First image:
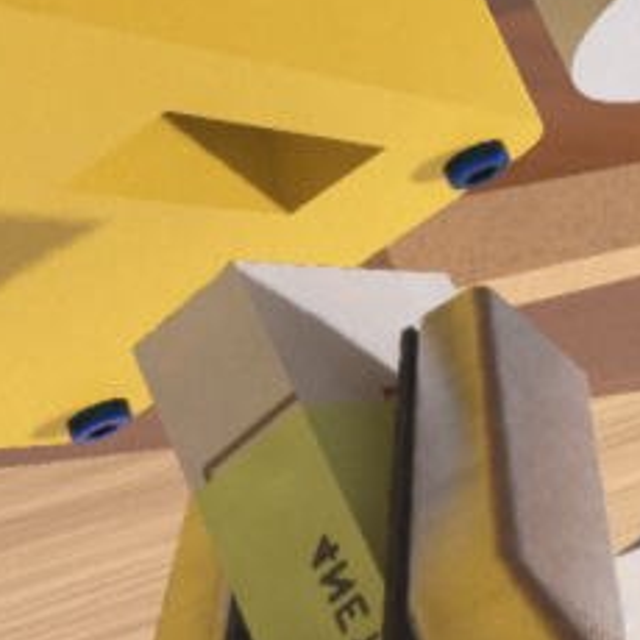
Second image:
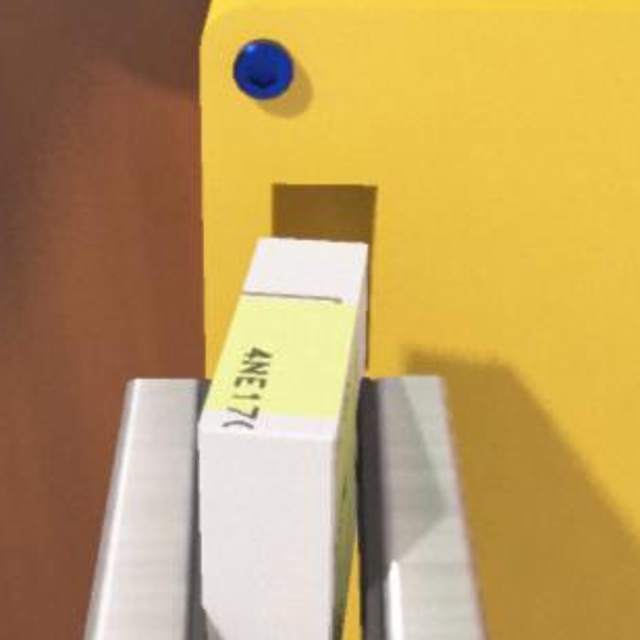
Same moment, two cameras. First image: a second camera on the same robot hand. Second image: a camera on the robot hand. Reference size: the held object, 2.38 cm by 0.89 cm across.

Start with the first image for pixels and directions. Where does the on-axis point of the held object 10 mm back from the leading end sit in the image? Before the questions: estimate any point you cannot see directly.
(366, 445)
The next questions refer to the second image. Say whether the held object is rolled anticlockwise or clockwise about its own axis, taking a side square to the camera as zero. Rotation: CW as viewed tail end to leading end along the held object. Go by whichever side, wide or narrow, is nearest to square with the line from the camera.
Anticlockwise
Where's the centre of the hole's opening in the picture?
(322, 303)
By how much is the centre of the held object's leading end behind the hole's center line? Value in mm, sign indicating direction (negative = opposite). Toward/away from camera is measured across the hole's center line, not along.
-1
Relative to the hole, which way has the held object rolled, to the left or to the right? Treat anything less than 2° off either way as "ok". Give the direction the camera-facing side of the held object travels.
ok
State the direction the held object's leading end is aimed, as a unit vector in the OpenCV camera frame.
[0.10, -0.32, 0.94]
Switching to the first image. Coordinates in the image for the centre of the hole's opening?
(234, 167)
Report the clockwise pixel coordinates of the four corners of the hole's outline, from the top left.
(56, 191), (166, 110), (387, 147), (290, 215)
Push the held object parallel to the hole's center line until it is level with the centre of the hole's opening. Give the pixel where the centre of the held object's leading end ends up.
(247, 162)
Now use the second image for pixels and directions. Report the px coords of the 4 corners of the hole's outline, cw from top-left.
(270, 183), (377, 185), (371, 416), (270, 415)
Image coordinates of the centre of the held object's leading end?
(313, 364)
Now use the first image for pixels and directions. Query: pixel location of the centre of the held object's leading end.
(299, 305)
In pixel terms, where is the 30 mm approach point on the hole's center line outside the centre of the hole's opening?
(396, 613)
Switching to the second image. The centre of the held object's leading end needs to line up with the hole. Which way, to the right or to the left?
Right
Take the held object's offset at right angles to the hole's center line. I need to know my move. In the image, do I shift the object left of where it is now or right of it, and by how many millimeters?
Right of it, 1 mm
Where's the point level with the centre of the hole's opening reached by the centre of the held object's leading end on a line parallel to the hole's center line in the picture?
(314, 298)
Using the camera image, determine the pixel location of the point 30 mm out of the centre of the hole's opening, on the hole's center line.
(319, 526)
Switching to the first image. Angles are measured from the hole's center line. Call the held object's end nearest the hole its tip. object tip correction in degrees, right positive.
5
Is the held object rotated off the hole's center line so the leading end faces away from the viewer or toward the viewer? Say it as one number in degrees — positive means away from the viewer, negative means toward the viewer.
3
